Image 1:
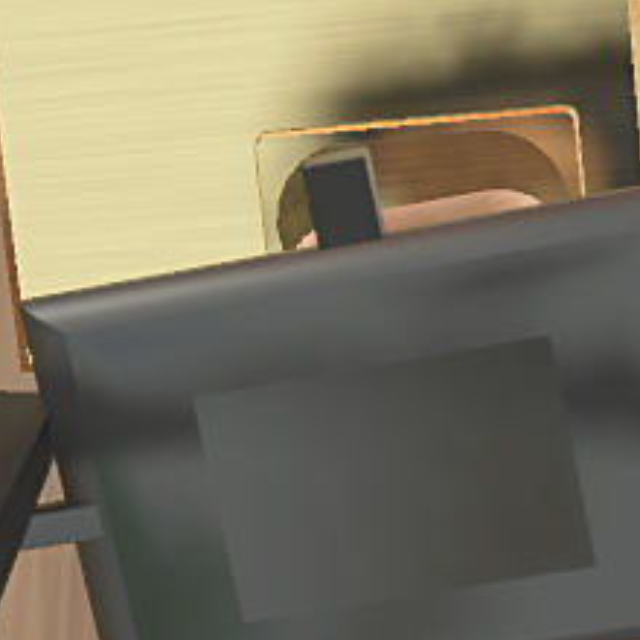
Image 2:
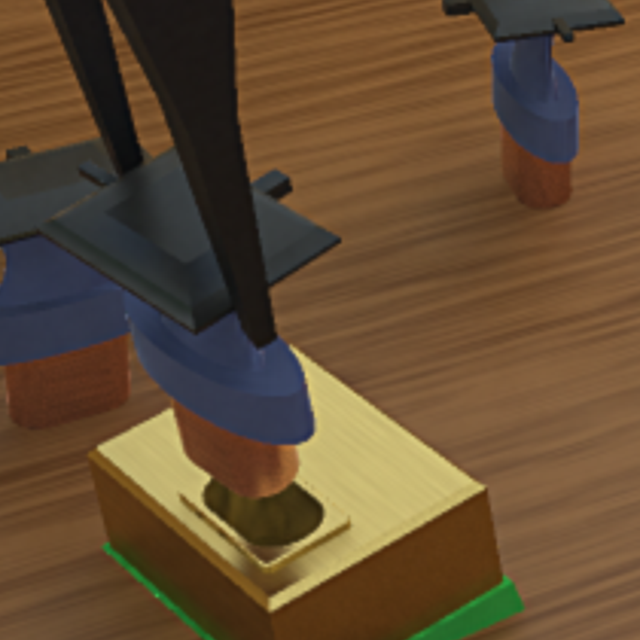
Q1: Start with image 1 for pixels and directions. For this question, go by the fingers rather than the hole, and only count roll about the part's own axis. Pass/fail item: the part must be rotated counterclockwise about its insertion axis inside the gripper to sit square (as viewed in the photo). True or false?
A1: False

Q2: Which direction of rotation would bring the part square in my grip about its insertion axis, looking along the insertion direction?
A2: Clockwise

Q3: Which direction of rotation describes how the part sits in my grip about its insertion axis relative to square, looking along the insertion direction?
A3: Counterclockwise

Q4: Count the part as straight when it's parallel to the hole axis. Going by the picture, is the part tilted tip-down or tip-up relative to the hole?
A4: tip-up

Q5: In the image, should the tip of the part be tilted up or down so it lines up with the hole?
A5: down

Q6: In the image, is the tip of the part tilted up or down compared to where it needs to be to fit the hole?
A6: up

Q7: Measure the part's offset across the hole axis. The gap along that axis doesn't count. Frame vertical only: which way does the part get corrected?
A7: Toward the top

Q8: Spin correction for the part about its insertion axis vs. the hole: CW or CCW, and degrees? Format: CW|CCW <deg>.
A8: CW 5

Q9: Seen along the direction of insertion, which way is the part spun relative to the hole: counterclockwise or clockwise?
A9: It's spun counterclockwise.

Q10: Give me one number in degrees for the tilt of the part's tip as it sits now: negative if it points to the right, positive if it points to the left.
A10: +3°

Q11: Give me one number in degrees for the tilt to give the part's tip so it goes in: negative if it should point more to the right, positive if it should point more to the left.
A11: -3°

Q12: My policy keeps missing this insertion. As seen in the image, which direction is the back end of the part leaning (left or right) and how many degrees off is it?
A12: Right, 3 degrees

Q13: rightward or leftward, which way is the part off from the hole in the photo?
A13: rightward
